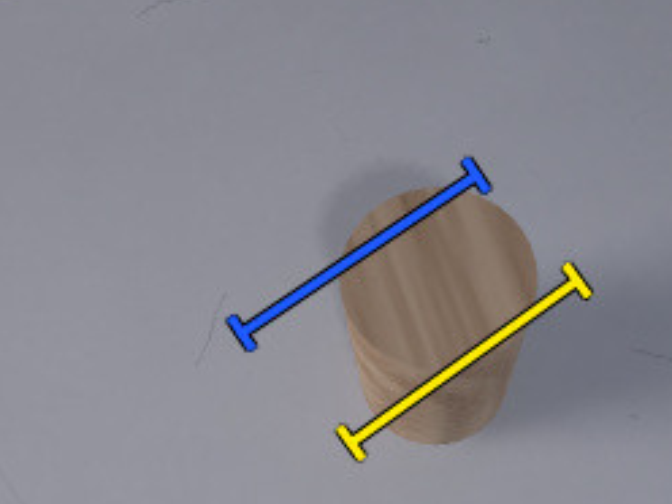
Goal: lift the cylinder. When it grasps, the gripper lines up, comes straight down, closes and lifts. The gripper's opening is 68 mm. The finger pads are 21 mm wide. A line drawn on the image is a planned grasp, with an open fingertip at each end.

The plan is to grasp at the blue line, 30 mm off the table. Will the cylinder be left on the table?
Yes.
